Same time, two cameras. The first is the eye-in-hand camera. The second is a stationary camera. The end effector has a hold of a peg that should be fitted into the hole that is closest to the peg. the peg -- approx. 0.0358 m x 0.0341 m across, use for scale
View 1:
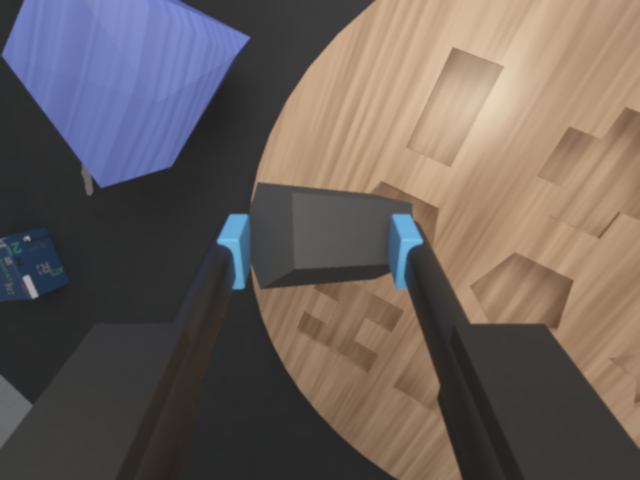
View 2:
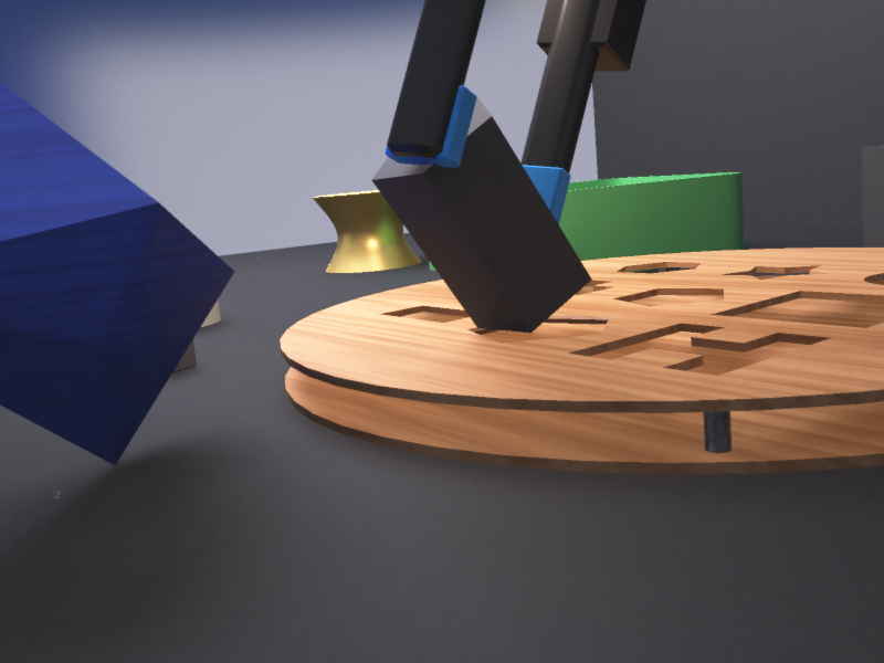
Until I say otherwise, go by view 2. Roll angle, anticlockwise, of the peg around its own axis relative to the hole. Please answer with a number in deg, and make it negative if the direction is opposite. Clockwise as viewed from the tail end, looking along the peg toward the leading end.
19
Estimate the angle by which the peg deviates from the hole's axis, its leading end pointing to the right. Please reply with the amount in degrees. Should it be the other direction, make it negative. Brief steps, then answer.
Leading end at (534, 292)
30 mm back along its center line: (479, 209)
If it were straight, that would be at (526, 184)
The difference has a component of 47.2 px to the left
At about 3.71 px/mm, that's 47.2 / 3.71 = 12.7 mm
Its tail end leans asin(12.7 / 30) = 25° that way, so its leading end points to the right
=> 25
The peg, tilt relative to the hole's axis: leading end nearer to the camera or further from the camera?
further
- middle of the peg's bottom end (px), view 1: (383, 235)
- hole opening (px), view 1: (390, 231)
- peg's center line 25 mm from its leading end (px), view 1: (335, 234)
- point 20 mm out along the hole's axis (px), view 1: (379, 247)
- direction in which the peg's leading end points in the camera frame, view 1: [0.80, 0.00, 0.60]
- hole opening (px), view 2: (542, 327)
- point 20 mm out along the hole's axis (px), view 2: (537, 256)
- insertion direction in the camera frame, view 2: [0.09, 0.98, 0.17]
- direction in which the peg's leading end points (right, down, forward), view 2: [0.53, 0.71, 0.46]
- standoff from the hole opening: 10.0 mm
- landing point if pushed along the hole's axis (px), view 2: (536, 327)
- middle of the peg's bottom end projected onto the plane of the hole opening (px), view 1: (389, 228)
